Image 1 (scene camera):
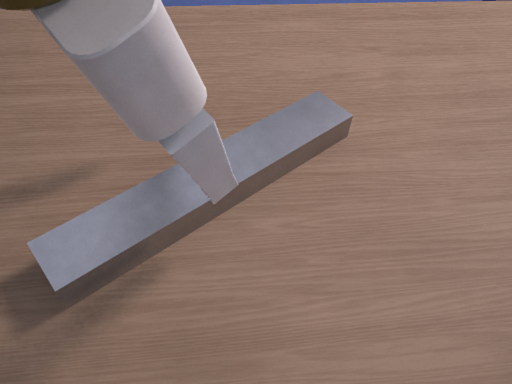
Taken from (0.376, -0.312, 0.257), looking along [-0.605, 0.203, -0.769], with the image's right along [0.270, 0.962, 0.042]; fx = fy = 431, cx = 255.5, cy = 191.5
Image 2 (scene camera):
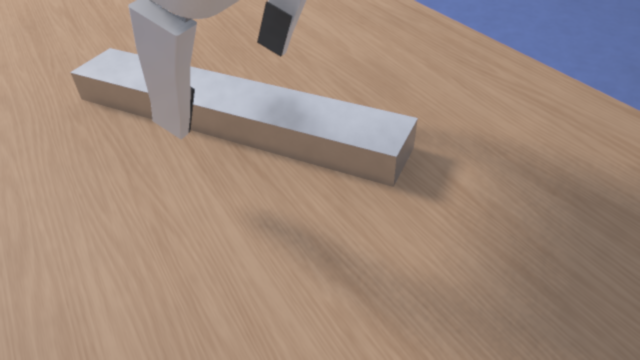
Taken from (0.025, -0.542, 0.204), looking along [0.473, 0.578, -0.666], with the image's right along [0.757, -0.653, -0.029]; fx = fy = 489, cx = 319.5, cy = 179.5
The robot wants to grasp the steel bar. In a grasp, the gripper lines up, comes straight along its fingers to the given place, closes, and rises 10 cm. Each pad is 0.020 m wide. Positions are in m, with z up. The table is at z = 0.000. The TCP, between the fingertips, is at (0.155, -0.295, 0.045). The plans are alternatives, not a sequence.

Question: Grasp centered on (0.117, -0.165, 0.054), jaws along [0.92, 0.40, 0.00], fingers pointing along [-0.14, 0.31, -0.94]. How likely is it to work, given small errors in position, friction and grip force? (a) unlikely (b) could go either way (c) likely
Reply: a

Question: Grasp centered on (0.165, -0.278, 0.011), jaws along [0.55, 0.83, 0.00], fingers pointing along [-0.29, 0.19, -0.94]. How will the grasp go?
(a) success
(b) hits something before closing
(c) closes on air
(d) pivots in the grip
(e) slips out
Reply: e
